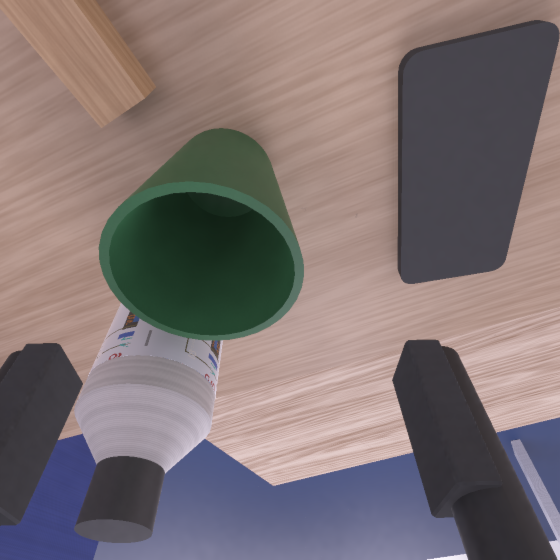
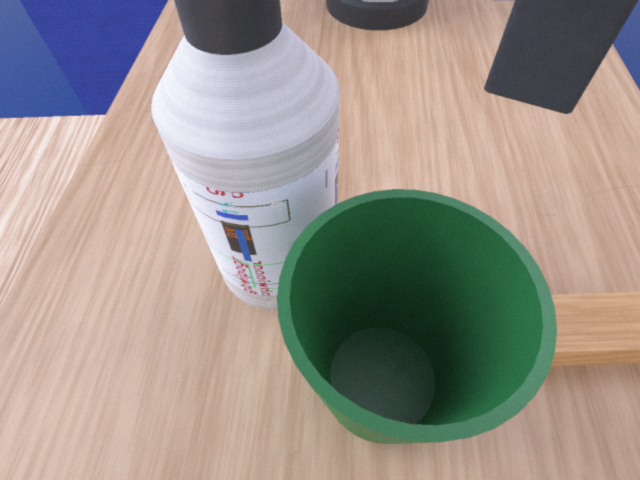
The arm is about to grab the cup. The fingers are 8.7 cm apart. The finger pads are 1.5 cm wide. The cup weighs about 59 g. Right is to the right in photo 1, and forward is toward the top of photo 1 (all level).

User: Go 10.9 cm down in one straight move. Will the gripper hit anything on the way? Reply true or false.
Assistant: true
